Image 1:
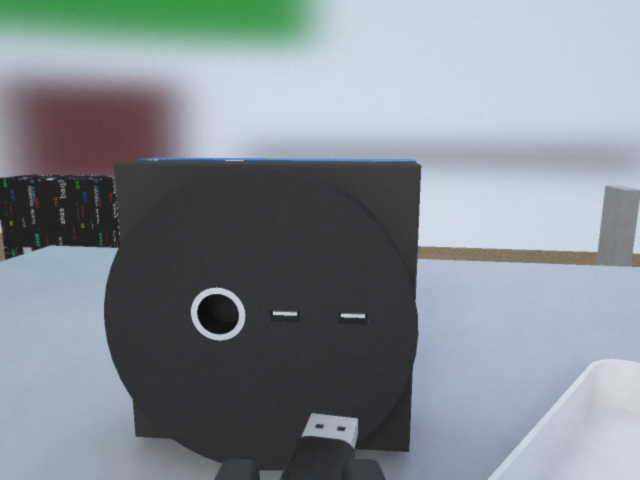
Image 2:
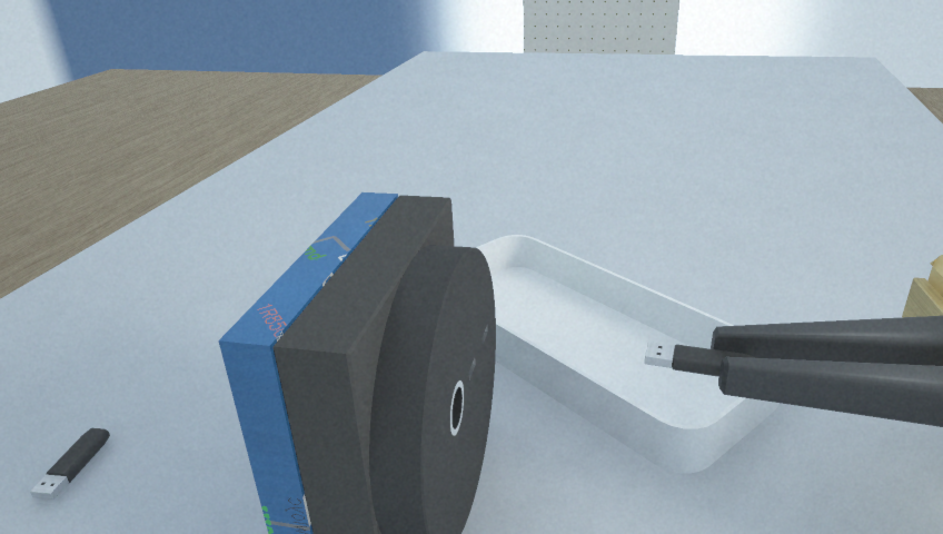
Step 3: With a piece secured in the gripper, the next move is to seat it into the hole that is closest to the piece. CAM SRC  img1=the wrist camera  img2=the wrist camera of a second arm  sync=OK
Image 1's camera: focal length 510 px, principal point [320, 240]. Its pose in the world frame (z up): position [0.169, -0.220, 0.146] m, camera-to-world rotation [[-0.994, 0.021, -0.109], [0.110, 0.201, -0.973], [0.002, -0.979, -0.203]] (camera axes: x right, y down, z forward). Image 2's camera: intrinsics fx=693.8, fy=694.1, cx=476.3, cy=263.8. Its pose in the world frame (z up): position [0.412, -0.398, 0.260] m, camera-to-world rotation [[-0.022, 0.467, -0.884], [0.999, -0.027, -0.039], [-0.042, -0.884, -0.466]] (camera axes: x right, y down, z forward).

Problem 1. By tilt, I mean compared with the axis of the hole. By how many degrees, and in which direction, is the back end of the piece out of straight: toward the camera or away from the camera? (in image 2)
6°, toward the camera

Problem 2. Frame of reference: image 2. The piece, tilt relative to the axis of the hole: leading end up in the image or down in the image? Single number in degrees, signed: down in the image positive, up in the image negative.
-3

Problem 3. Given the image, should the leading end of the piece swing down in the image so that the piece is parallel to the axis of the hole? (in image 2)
Yes

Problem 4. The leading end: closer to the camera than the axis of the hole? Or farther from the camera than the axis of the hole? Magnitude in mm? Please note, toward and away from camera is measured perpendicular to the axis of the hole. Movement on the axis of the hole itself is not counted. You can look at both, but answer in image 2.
2.2 mm closer
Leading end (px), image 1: [334, 423]
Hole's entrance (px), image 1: [352, 318]
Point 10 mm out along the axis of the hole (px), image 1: [352, 328]
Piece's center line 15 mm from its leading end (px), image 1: [322, 459]
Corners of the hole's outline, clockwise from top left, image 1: [337, 312], [368, 313], [368, 325], [337, 323]
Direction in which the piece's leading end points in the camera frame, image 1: [0.20, -0.19, 0.96]
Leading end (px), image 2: [646, 352]
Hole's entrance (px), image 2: [484, 335]
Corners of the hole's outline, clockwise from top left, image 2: [487, 323], [487, 332], [482, 346], [482, 337]
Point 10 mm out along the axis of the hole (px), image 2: [505, 336]
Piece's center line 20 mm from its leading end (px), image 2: [692, 359]
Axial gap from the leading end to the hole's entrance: 75.2 mm
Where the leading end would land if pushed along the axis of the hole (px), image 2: [483, 337]
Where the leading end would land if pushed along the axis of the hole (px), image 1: [346, 318]

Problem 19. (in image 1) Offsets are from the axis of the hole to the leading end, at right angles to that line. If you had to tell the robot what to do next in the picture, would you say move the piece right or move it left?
I'd say move it right.
